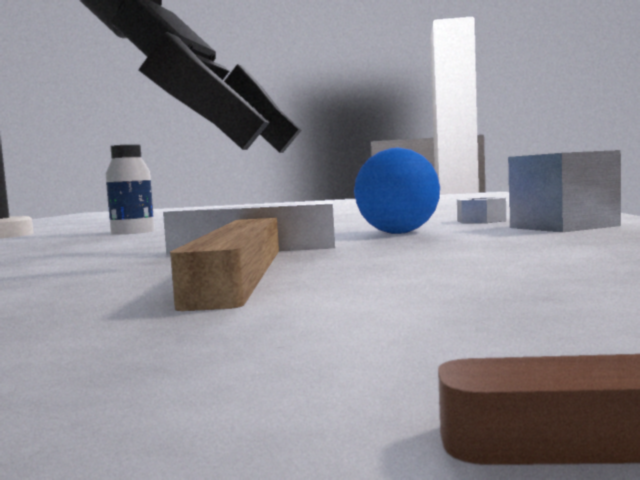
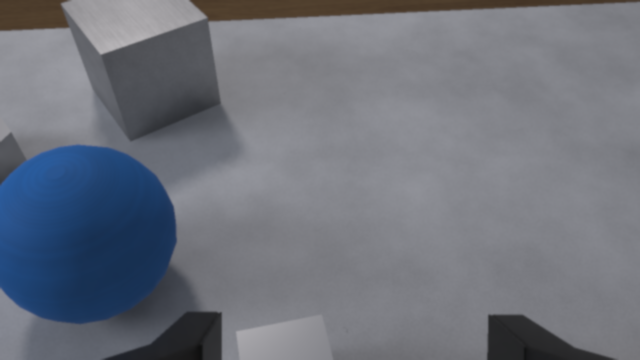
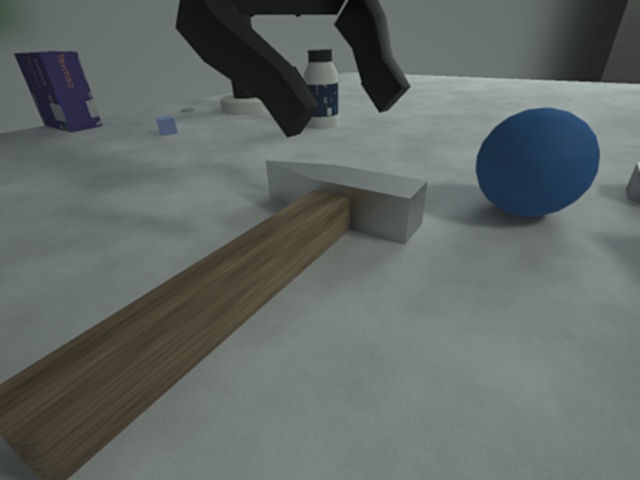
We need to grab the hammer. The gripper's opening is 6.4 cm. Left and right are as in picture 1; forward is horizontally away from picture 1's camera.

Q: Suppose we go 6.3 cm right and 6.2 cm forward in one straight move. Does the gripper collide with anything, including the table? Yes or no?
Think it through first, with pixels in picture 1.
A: Path of the gripper's tip: (274, 139) to (364, 139)
Height above the table: 7.3 cm to 7.3 cm
Nothing is in the way.
Answer: No
